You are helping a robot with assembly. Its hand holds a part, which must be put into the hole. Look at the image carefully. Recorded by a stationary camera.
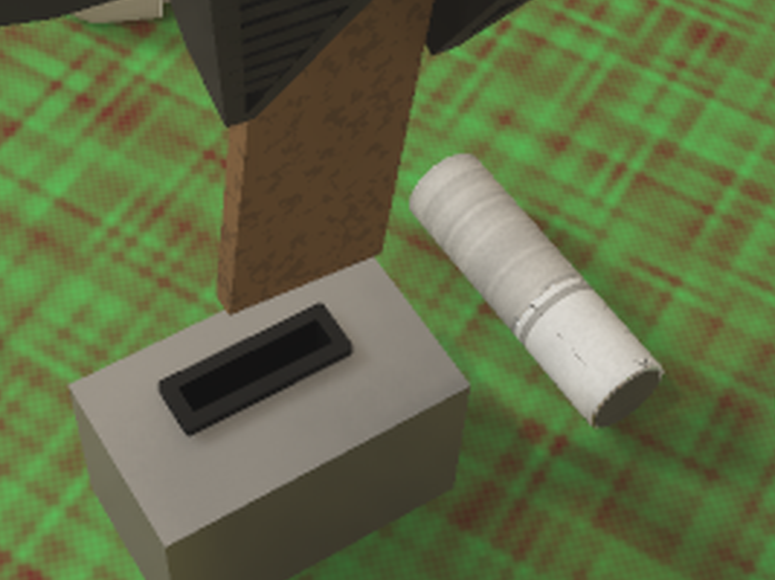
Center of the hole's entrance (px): (256, 364)
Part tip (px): (300, 275)
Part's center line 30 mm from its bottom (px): (326, 92)
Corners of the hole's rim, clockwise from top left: (177, 387), (316, 318), (333, 342), (193, 412)
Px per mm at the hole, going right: 7.3
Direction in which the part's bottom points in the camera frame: [-0.13, 0.62, 0.77]
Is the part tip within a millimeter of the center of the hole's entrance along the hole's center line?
No
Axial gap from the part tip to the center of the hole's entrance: 35.1 mm
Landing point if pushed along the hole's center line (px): (300, 424)
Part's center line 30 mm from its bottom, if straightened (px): (299, 105)
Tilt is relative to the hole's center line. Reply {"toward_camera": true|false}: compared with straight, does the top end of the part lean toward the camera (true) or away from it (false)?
{"toward_camera": false}
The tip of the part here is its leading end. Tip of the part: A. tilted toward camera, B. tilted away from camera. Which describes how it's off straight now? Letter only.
A
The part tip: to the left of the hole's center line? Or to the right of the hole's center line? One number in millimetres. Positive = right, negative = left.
5.8
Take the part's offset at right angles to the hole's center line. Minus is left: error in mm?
5.8 mm
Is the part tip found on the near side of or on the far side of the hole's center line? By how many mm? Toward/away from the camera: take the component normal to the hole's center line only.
Near side, 9.6 mm
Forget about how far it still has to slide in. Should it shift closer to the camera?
No
